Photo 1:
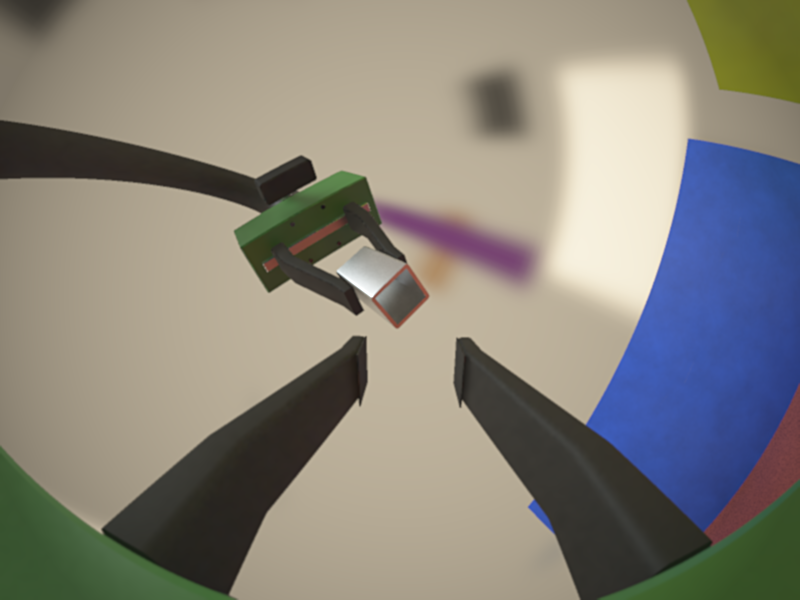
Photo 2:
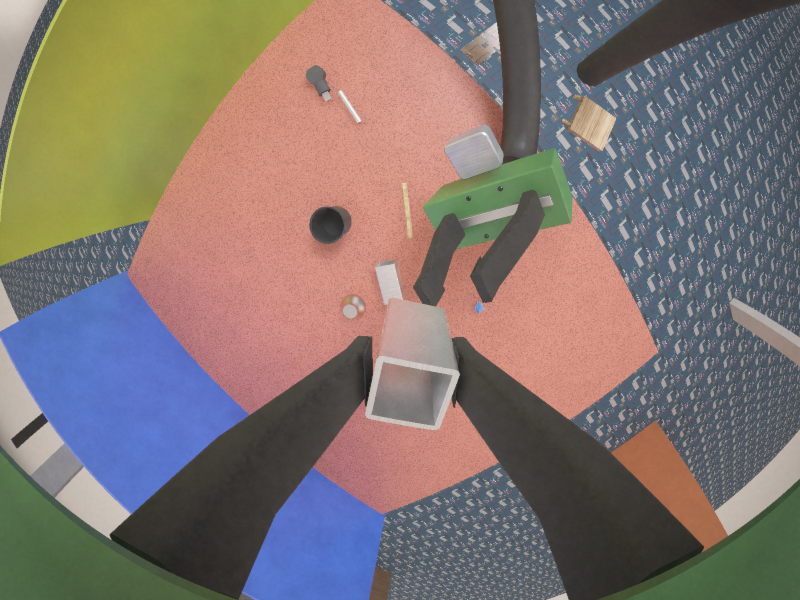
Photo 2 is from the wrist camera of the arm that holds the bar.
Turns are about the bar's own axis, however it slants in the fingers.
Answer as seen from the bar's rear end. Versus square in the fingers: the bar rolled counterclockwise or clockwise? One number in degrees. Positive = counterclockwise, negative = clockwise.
-12
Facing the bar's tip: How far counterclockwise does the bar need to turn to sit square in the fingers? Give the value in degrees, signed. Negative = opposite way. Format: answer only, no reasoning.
-12
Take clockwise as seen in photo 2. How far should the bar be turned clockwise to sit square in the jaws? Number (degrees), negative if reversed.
-12
